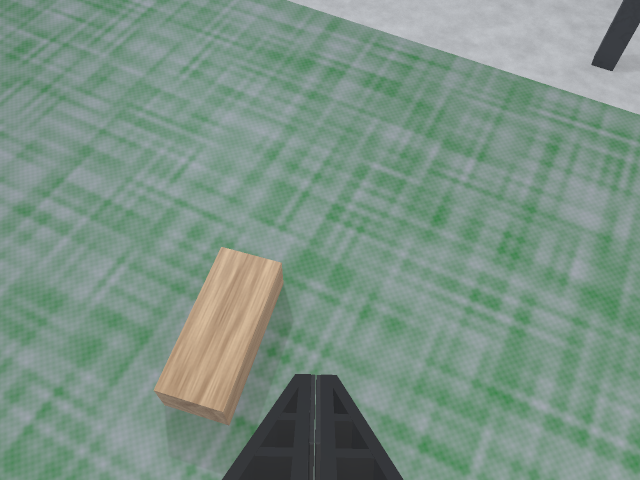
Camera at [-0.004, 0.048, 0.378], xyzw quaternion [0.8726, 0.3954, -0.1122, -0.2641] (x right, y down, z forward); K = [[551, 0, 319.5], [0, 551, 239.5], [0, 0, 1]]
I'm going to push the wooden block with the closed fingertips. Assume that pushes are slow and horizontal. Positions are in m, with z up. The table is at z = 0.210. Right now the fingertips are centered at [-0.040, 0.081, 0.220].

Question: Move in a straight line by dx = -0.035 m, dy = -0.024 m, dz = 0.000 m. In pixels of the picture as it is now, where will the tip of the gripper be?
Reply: [178, 363]

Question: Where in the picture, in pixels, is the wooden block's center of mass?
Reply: [225, 331]

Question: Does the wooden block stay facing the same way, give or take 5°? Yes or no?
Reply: No

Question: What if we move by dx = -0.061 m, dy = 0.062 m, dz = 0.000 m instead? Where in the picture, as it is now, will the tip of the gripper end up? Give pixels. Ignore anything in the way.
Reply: [333, 169]

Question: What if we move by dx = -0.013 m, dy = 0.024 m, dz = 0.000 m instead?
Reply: [346, 317]

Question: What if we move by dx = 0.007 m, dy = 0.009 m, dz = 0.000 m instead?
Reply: [354, 397]

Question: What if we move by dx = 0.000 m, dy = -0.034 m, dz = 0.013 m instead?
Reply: [210, 472]
